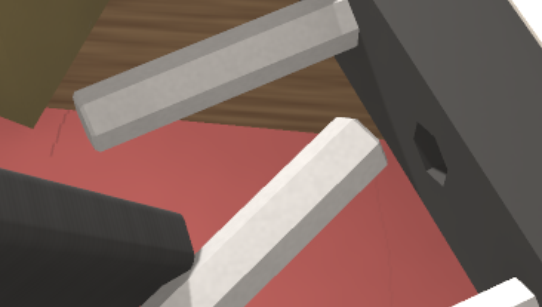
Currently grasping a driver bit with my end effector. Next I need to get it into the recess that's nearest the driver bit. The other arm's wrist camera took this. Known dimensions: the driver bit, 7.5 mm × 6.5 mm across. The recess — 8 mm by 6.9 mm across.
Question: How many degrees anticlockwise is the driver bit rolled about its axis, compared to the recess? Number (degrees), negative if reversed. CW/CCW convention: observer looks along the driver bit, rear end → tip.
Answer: 19
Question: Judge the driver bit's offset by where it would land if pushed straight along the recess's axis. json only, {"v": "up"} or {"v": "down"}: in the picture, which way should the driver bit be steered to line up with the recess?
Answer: {"v": "down"}
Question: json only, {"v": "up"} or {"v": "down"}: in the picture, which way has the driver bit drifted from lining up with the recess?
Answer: {"v": "up"}
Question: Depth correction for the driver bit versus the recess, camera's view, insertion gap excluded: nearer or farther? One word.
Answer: farther
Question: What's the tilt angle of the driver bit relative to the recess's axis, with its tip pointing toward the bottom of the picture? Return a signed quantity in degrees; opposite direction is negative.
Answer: -20
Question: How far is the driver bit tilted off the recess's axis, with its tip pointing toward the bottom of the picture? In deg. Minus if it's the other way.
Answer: -20
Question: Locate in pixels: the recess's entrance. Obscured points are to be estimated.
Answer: [430, 154]
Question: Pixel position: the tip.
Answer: [364, 137]
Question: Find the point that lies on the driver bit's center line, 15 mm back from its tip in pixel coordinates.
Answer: [266, 233]
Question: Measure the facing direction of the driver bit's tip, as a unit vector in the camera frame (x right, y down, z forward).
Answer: [0.70, -0.68, 0.20]
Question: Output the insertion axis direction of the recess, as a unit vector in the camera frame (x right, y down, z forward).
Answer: [0.90, -0.39, 0.19]
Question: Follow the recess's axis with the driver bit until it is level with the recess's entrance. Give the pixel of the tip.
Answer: [430, 109]
